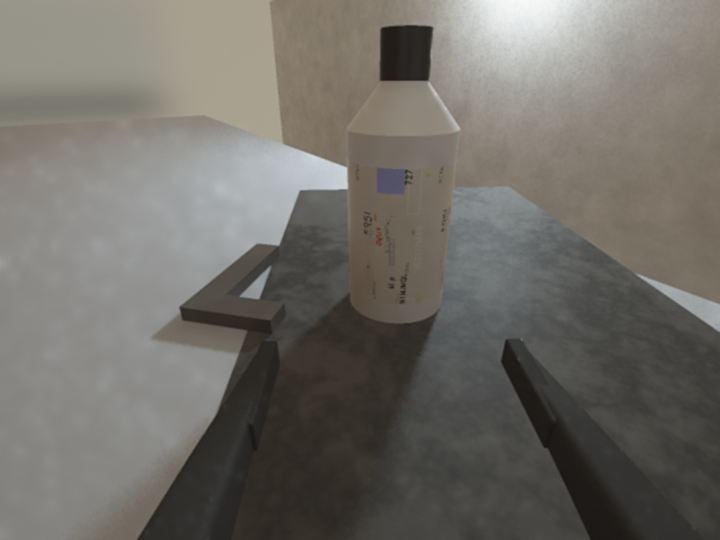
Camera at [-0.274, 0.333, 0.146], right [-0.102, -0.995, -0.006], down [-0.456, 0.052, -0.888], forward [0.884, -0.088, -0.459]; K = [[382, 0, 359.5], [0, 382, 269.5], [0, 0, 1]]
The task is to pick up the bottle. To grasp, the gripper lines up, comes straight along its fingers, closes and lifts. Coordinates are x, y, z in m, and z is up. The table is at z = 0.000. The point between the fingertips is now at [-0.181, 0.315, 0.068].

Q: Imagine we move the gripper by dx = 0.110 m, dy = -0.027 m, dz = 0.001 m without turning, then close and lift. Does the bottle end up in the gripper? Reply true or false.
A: false

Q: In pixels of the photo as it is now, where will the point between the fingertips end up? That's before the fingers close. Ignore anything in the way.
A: [403, 222]

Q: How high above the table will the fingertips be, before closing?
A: 0.069 m

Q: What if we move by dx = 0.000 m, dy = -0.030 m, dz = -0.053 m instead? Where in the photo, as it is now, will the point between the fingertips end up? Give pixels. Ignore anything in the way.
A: [463, 453]

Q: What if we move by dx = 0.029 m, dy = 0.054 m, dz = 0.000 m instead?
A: [232, 310]

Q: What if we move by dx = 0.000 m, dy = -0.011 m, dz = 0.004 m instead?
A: [425, 339]

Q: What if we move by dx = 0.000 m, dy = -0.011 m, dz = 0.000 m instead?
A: [426, 348]
